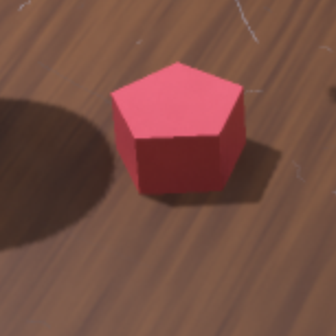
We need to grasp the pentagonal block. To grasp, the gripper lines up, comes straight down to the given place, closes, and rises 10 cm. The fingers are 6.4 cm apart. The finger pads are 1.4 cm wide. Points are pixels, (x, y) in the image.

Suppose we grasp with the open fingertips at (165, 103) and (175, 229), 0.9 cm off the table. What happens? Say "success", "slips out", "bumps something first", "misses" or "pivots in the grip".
bumps something first
